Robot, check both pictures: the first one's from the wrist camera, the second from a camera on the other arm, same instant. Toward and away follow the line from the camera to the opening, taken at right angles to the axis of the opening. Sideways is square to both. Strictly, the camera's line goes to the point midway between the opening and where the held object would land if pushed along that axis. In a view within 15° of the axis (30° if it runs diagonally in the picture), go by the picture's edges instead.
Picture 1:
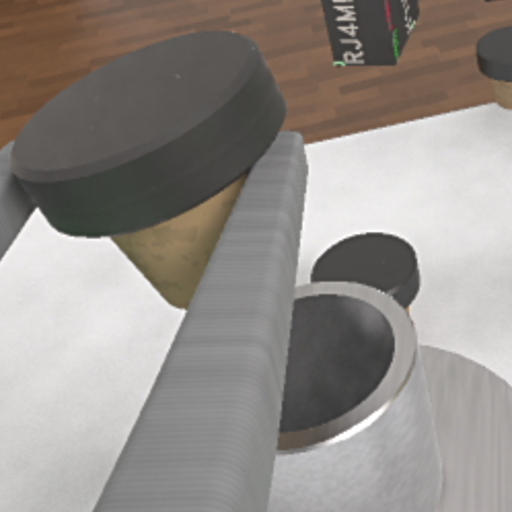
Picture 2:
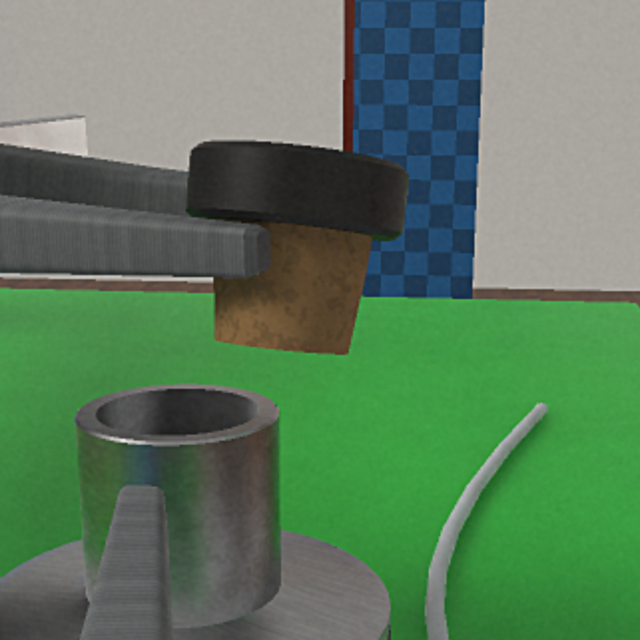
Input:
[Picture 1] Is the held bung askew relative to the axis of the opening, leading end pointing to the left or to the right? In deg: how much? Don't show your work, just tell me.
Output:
11.0° right

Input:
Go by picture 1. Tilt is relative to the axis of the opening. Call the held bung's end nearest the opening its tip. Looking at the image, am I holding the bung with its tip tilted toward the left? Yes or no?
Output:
No

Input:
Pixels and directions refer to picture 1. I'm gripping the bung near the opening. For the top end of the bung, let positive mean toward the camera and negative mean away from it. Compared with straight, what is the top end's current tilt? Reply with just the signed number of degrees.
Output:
-5.7

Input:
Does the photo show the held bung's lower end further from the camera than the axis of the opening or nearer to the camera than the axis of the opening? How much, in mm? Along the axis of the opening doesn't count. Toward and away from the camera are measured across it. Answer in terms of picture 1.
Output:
16 mm further

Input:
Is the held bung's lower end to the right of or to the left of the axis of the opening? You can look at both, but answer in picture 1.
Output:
left

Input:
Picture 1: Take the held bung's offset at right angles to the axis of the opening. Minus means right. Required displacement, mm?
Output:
-6 mm
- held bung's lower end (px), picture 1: [231, 256]
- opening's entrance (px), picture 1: [305, 357]
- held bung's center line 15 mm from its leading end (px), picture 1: [183, 176]
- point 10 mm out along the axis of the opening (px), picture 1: [290, 305]
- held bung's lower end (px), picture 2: [281, 346]
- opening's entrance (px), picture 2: [178, 410]
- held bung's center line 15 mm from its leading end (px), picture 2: [291, 249]
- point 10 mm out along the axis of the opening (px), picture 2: [175, 347]
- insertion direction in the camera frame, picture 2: [0.00, 0.95, 0.30]
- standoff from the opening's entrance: 9 mm
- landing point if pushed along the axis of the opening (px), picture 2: [282, 401]
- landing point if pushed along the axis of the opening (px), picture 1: [245, 301]
